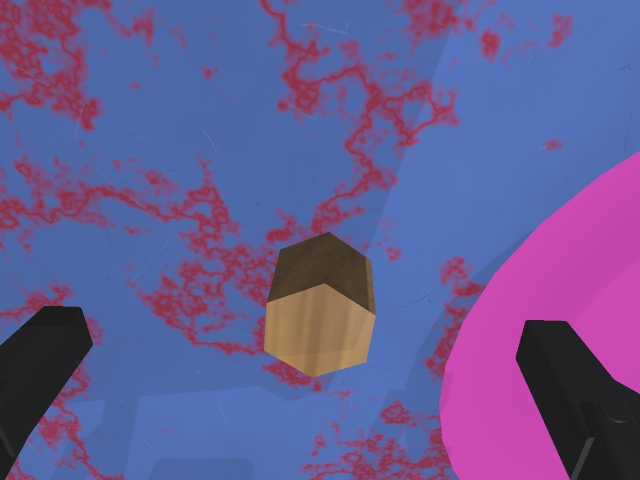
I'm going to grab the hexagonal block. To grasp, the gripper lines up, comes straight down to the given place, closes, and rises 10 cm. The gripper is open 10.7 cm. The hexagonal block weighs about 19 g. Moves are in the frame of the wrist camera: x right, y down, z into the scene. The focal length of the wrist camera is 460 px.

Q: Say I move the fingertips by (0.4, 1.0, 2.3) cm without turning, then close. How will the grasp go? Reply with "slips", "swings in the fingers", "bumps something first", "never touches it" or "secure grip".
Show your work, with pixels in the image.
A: Open fingertips: (139, 346) and (498, 357)
Their height above the table: 4.1 cm
Way in: clear.
Between the pads: nothing. They close 0.9 cm short of it.
Answer: never touches it

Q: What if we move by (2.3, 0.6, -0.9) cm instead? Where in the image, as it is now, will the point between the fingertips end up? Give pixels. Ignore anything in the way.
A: (398, 367)
